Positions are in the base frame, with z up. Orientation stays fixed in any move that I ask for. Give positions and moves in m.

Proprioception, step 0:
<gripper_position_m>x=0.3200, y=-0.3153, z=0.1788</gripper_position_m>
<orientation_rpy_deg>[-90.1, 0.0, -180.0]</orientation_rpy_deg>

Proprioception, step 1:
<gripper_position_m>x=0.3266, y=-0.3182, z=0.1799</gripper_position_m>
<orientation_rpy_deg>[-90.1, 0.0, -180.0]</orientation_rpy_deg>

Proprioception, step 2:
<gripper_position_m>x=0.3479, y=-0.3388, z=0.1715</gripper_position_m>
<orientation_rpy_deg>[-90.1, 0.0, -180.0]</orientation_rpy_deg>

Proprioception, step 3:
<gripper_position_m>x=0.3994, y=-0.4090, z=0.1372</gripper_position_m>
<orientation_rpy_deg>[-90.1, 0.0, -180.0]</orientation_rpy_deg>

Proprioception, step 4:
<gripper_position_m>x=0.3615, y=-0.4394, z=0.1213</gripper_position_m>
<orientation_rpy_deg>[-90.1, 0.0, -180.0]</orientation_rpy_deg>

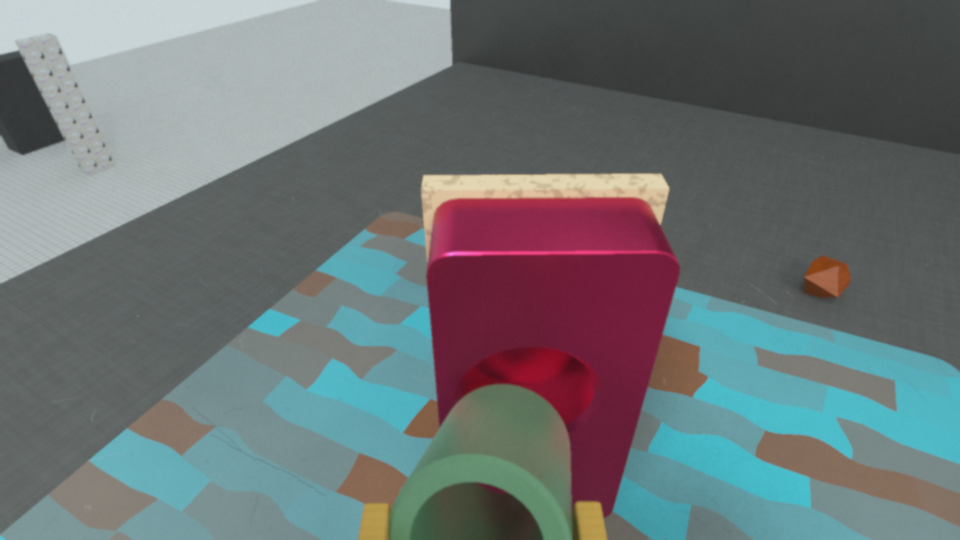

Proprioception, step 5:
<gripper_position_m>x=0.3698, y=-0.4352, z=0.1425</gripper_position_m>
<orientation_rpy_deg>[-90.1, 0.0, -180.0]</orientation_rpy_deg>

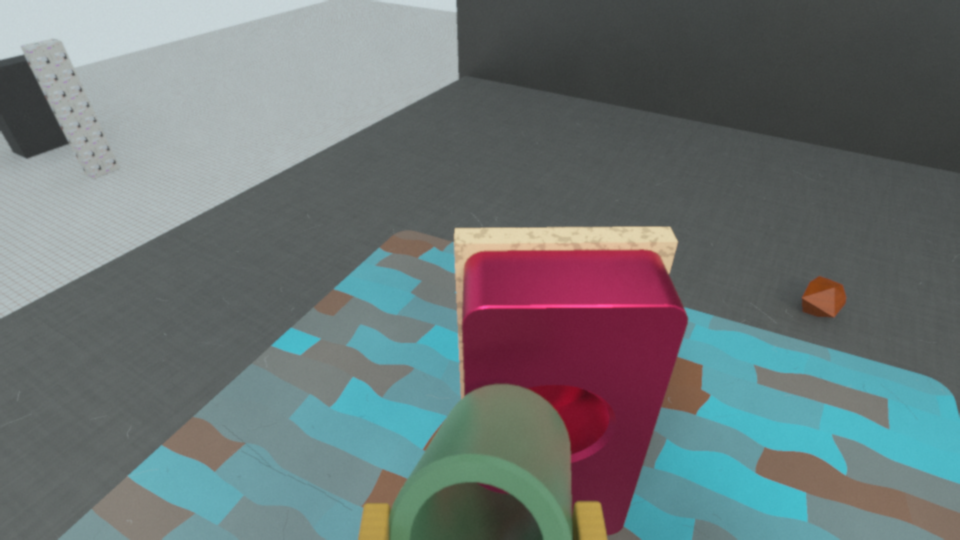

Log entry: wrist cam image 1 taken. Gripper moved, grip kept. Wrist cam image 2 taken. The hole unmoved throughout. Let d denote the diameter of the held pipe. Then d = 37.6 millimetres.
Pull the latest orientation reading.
[-90.1, 0.0, -180.0]
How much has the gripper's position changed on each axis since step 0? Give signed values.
x=0.0498, y=-0.1199, z=-0.0363
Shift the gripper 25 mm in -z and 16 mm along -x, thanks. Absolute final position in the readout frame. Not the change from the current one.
x=0.3538, y=-0.4352, z=0.1175
